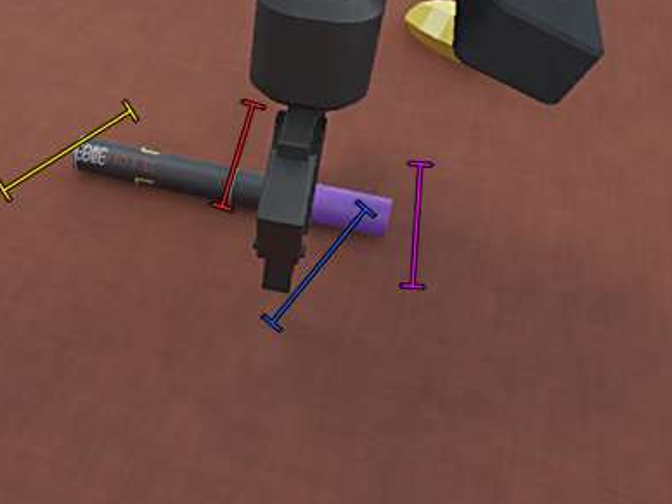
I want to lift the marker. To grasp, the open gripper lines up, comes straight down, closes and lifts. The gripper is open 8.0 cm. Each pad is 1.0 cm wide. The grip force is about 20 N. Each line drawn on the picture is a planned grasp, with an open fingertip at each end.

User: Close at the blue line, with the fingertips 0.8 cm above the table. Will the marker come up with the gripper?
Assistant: No.
